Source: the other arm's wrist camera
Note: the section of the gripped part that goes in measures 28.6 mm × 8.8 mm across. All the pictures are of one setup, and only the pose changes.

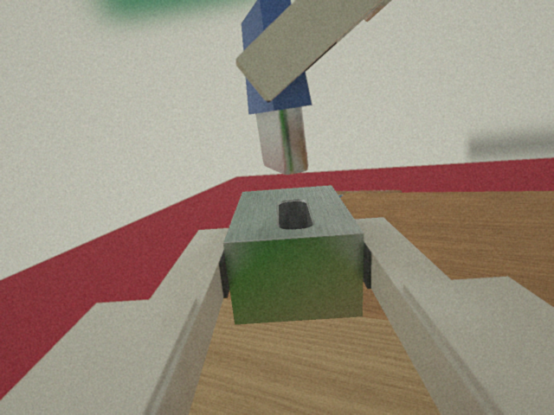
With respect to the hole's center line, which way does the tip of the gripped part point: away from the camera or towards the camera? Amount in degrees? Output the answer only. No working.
towards, 1°
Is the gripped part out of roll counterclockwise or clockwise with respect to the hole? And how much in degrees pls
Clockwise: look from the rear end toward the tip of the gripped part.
counterclockwise, 19°
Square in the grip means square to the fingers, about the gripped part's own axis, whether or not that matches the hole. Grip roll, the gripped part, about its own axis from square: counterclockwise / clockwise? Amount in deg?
counterclockwise, 19°
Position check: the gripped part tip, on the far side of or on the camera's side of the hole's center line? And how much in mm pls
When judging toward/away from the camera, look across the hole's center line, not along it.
far side, 0.1 mm
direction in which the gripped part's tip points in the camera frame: [0.14, 0.94, 0.30]
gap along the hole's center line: 17.2 mm

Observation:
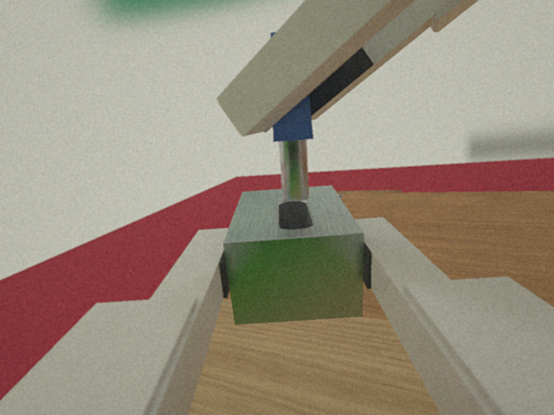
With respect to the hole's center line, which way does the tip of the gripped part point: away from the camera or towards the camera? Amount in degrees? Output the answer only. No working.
0°
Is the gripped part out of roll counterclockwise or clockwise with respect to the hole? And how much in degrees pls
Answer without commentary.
0°
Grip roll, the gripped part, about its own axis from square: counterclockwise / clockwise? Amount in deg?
counterclockwise, 26°
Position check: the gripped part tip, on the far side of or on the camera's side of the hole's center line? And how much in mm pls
far side, 0.2 mm
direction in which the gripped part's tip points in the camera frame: [0.07, 0.95, 0.31]
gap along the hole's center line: 8.5 mm

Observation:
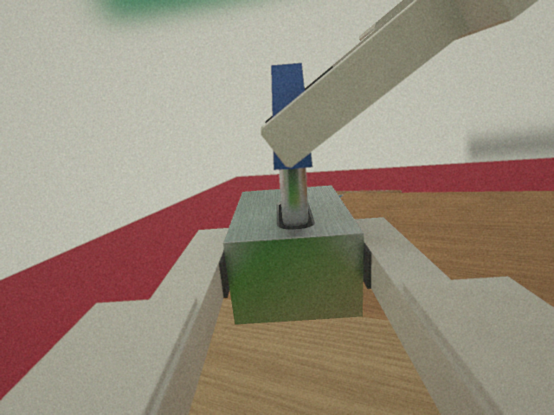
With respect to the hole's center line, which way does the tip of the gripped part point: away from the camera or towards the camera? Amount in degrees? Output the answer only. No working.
0°
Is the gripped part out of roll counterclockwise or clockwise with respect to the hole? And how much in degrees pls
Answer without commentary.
0°
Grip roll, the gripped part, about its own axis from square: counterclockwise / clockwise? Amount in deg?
0°
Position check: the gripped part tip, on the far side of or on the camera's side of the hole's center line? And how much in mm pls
0.0 mm
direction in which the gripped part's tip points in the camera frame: [0.07, 0.95, 0.32]
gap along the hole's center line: 0.2 mm

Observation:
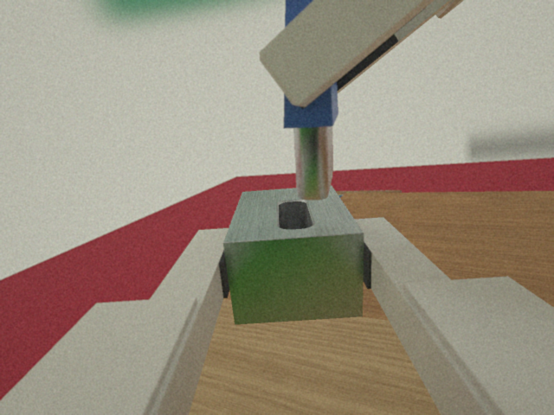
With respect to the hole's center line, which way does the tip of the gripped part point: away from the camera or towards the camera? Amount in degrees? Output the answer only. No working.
away, 3°
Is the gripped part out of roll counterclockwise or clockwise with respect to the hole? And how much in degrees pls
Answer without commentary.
clockwise, 13°
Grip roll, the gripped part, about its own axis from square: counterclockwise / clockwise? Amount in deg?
clockwise, 2°
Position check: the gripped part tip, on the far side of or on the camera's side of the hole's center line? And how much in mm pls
camera's side, 14.9 mm
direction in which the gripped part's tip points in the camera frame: [0.07, 0.93, 0.36]
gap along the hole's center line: 14.1 mm

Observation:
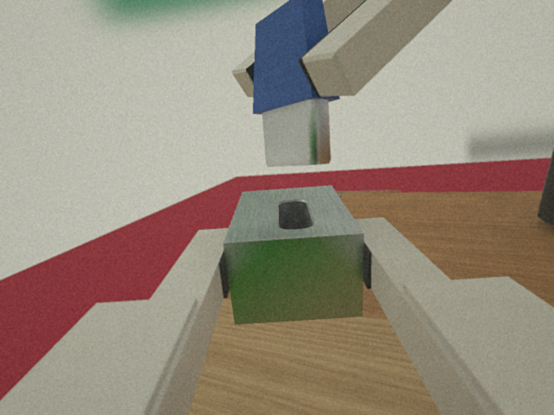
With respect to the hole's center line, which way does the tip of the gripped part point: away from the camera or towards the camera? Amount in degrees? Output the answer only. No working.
towards, 9°
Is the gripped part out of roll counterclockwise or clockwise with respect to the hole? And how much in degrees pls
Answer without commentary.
counterclockwise, 38°
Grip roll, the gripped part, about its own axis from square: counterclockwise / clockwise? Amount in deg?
counterclockwise, 6°
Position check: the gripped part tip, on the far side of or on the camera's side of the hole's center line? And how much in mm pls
camera's side, 1.4 mm
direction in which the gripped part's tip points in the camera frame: [0.07, 0.98, 0.16]
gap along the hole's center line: 18.0 mm

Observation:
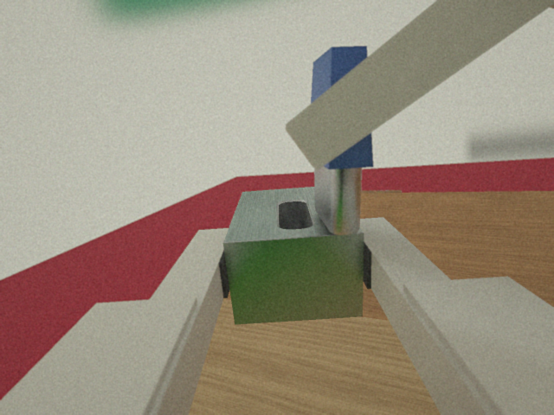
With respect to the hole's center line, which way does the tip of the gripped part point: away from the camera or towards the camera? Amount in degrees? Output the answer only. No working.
towards, 2°
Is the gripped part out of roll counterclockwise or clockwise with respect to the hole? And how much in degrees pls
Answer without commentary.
counterclockwise, 5°
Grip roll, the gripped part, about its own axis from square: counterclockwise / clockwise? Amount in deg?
counterclockwise, 20°
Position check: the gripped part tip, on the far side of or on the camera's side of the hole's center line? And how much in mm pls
camera's side, 12.3 mm
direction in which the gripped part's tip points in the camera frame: [0.04, 0.96, 0.29]
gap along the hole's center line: 1.4 mm

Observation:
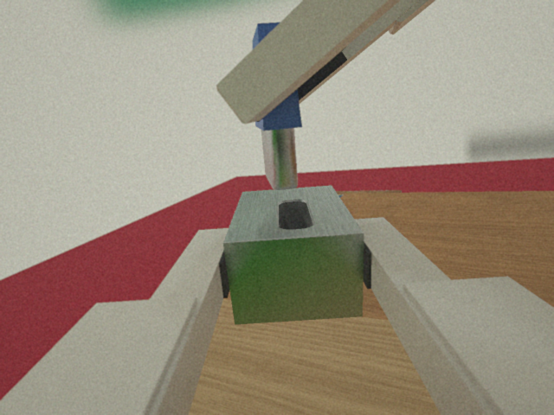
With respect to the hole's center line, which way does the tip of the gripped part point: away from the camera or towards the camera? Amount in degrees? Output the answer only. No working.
towards, 1°
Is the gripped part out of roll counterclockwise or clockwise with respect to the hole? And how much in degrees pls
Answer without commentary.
counterclockwise, 8°
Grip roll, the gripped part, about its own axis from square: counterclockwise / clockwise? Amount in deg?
counterclockwise, 21°
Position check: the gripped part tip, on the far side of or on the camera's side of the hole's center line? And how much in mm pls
far side, 3.5 mm
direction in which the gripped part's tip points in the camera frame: [0.08, 0.95, 0.31]
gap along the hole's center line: 11.6 mm

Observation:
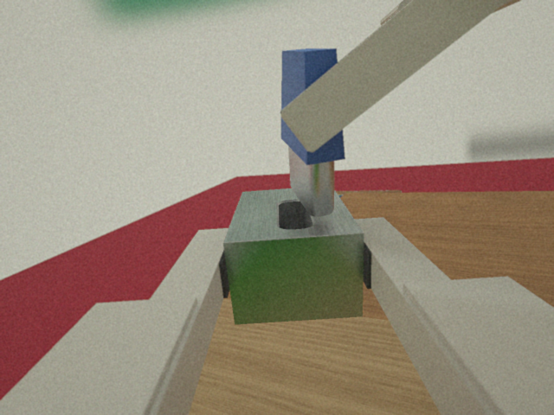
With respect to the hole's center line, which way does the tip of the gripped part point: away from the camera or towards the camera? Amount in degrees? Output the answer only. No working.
away, 10°
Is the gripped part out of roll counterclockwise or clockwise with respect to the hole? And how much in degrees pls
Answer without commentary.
counterclockwise, 13°
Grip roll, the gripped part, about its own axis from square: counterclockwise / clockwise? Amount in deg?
counterclockwise, 15°
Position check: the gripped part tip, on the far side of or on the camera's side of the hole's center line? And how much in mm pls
far side, 1.1 mm
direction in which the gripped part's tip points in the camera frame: [0.08, 0.88, 0.47]
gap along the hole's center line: 4.7 mm
